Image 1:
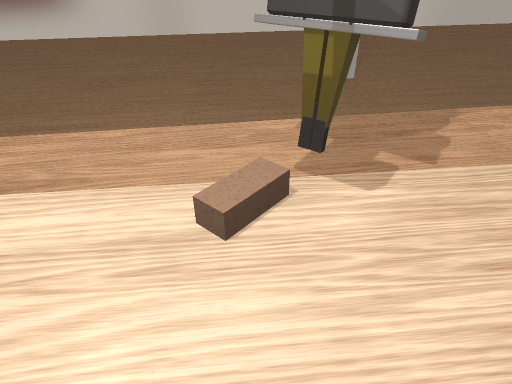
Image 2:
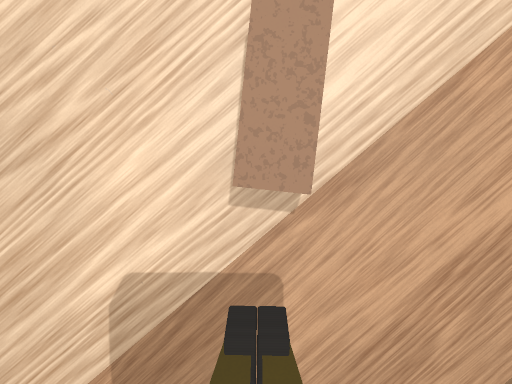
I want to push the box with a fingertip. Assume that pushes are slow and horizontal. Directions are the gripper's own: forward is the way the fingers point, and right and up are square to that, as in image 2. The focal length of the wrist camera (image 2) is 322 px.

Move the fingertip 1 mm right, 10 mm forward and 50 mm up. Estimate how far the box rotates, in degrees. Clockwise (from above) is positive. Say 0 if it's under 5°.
0

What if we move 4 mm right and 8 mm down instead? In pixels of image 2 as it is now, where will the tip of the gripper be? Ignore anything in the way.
[268, 332]

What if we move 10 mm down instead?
[256, 338]
